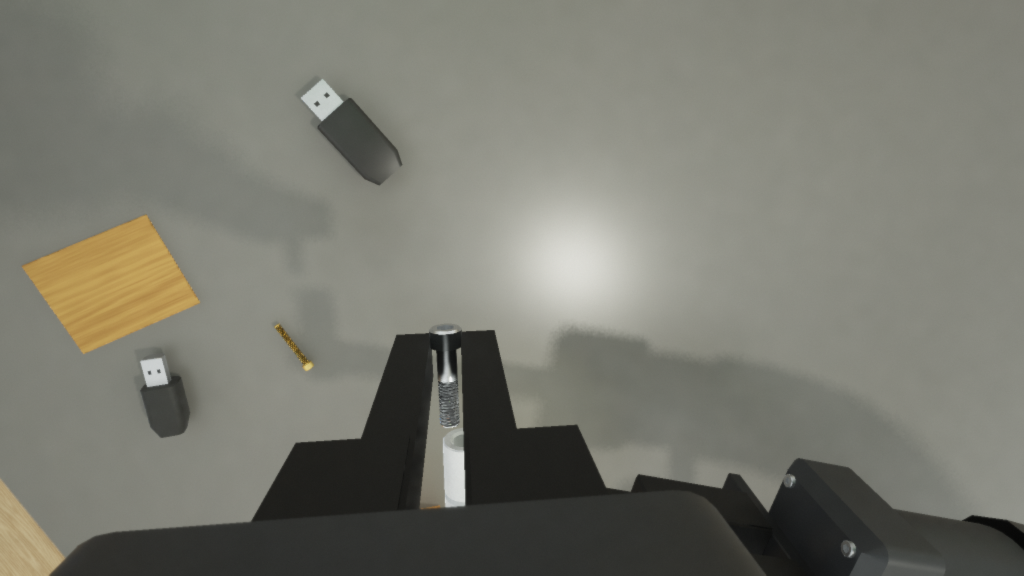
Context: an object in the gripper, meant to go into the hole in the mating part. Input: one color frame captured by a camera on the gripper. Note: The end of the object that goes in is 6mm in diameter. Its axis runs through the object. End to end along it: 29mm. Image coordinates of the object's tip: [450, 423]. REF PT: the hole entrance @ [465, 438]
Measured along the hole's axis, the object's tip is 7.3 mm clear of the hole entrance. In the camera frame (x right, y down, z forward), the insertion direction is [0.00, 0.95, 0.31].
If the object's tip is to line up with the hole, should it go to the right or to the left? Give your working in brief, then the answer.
Tip at [450, 423], hole at [465, 438]
Gap along the axis ≈ 7.3 mm
Pushed straight in, it lands at [450, 445]
Its miss has a component of 14.5 px to the left
Scale that way ≈ 3.35 px/mm
Offset = 14.5 / 3.35 = 4.3 mm
Answer: Right
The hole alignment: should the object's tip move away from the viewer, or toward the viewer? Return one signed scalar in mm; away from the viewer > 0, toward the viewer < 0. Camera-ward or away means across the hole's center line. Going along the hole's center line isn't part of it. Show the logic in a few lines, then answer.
Tip at [450, 423], hole at [465, 438]
Gap along the axis ≈ 7.3 mm
Pushed straight in, it lands at [450, 445]
Its miss has a component of 5.7 px toward the viewer
Scale that way ≈ 1.86 px/mm
Offset = 5.7 / 1.86 = 3.1 mm
Answer: 3.1
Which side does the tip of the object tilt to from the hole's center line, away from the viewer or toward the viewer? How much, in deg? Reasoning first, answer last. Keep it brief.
If it were straight, the object would be seen about 59° from end-on
It's seen about 65° from end-on
Its back end leans 65 - 59 = 6° away from the viewer, so its tip points toward the viewer
Answer: Toward, 6 deg
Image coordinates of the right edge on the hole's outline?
[477, 438]
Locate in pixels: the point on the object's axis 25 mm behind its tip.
[445, 342]
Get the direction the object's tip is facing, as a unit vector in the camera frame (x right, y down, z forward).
[0.02, 0.98, 0.21]
